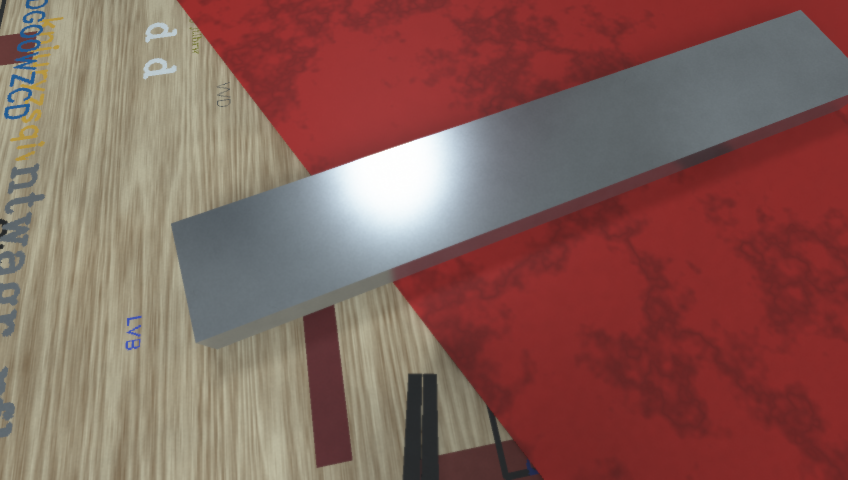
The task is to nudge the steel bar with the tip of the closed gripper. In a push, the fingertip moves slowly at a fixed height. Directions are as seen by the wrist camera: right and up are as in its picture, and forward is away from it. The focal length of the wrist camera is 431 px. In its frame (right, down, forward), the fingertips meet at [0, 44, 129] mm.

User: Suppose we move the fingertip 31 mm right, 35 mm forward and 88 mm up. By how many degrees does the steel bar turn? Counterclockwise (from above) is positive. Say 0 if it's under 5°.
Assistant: -18

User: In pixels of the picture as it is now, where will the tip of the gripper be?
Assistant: [504, 122]

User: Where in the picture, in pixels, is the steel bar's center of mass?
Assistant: [542, 160]

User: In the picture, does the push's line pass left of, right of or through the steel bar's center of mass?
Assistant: Left of it
